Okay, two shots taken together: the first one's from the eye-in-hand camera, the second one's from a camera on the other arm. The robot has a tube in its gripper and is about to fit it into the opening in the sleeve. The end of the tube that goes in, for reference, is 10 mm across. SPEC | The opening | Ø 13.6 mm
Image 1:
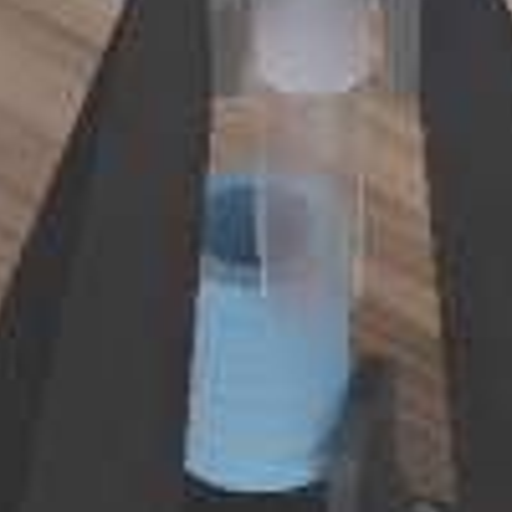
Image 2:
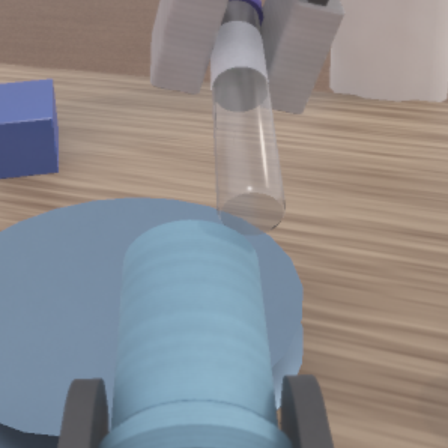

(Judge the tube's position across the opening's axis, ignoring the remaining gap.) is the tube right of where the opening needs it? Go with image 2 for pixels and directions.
yes

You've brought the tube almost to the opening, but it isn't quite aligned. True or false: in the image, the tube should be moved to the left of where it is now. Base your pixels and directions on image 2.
True

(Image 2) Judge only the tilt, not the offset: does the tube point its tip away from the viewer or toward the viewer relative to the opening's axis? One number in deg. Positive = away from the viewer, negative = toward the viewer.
+2

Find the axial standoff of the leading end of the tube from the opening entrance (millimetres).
1

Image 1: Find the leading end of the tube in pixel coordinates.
[310, 294]

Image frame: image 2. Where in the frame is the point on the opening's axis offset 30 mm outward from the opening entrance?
[187, 141]

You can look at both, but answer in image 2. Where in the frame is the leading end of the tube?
[251, 214]

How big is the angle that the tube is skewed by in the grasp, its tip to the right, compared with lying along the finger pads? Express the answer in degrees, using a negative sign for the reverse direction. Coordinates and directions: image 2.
-1

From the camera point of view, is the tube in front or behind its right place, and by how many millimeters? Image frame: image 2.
In front, 10 mm

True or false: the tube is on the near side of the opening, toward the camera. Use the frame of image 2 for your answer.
True

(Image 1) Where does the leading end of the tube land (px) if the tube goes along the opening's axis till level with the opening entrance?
[310, 300]

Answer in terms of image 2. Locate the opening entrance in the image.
[190, 267]

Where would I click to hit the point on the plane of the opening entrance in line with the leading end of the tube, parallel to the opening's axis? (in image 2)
[252, 219]

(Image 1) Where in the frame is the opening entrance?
[254, 223]

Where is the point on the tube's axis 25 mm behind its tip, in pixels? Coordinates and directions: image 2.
[241, 106]

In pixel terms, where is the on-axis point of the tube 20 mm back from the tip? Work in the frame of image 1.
[311, 144]

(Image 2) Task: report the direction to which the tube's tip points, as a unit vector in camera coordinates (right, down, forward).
[-0.01, 0.61, -0.79]

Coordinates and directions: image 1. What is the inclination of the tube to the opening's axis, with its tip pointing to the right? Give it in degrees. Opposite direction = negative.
0
